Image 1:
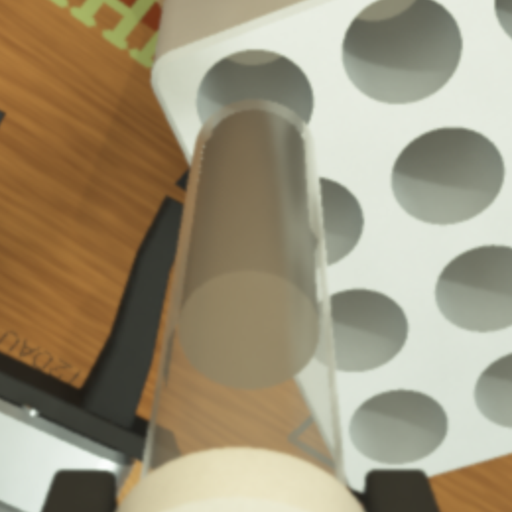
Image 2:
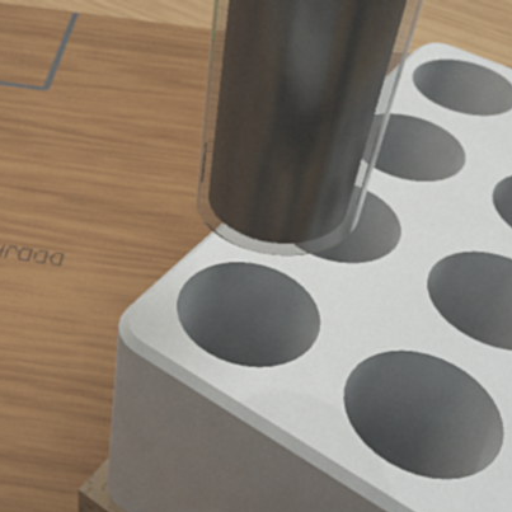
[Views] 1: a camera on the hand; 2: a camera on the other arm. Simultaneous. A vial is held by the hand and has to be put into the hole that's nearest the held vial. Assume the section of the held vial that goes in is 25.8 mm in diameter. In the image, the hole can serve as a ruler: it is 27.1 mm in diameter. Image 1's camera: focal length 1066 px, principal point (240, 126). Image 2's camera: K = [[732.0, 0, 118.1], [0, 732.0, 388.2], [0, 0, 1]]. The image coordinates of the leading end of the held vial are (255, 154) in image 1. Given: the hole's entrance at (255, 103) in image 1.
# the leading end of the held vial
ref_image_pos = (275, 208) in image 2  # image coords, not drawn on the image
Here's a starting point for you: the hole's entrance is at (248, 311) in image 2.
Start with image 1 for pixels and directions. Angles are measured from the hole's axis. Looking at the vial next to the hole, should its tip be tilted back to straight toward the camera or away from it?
Its tip should be tilted back toward the camera.

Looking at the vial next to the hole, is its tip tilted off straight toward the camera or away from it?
Its tip is tilted off away from the camera.

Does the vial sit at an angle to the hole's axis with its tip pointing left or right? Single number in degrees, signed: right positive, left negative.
1

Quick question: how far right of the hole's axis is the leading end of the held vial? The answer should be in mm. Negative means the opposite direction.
0

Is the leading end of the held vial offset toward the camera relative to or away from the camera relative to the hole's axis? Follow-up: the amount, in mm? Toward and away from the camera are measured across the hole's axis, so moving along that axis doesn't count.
0 mm
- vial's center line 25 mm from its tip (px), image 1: (253, 211)
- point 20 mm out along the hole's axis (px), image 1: (256, 144)
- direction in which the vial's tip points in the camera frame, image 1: [0.03, -0.40, 0.92]
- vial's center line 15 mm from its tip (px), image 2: (291, 123)
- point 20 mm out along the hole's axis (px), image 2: (271, 228)
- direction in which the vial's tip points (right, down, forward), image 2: [0.01, 0.64, 0.77]
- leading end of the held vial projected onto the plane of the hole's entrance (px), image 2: (246, 312)
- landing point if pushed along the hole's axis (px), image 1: (253, 103)

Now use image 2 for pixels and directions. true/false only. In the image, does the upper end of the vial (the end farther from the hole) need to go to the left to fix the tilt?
false

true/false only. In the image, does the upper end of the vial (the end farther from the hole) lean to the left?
true
